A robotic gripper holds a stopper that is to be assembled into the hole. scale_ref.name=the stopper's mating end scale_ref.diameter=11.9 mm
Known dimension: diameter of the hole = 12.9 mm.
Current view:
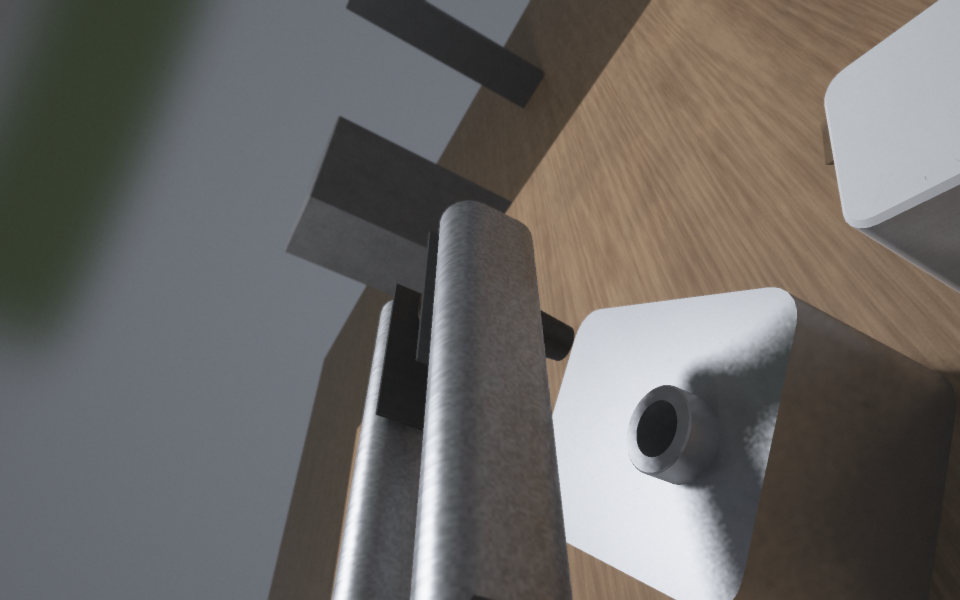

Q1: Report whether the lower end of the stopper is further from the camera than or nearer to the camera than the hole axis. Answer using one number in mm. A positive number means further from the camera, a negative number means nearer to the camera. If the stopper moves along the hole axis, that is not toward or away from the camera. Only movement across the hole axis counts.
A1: 19.9
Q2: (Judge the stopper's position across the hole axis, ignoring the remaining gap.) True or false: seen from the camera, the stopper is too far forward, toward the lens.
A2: False
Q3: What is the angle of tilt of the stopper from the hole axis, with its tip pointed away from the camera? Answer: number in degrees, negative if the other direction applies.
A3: 0
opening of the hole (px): [656, 428]
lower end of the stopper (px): [563, 343]
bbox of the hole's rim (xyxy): [636, 400, 677, 457]
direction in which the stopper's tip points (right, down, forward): [0.87, 0.37, 0.34]
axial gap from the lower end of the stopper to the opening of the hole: 18.3 mm
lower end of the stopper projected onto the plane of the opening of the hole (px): [623, 368]
